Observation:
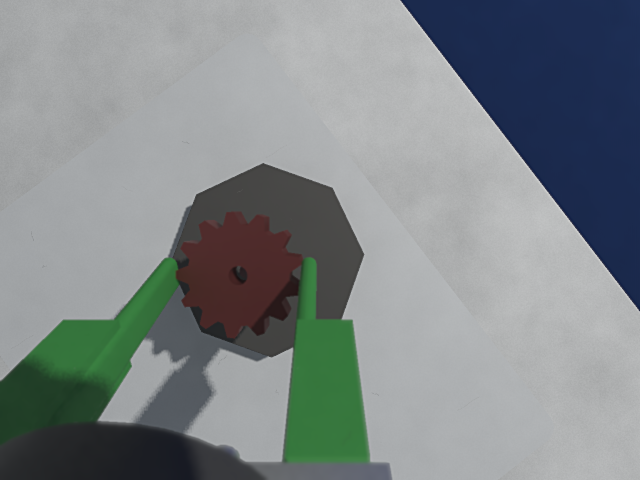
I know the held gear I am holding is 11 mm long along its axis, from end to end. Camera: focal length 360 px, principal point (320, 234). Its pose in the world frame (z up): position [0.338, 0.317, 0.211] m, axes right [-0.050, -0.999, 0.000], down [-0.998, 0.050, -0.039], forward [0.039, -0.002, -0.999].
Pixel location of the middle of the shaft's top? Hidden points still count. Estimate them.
(247, 271)
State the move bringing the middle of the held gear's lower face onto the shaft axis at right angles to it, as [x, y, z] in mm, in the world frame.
[-0.2, 0.0, 0.0]
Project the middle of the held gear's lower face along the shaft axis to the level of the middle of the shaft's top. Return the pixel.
(247, 270)
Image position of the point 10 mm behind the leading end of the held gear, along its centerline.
(238, 275)
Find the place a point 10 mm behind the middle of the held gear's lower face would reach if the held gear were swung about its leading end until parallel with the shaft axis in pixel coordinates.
(239, 272)
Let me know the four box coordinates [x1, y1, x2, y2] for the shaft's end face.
[239, 263, 255, 279]
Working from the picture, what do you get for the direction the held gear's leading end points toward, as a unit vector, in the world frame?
[0.10, -0.05, -0.99]
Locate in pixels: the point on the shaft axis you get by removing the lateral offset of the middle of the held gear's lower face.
(245, 271)
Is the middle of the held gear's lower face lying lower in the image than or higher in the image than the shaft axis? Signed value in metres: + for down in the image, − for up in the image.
0.000
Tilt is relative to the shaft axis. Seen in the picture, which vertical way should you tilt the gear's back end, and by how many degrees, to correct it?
Up, 6°
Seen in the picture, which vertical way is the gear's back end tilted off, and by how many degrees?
Down, 6°
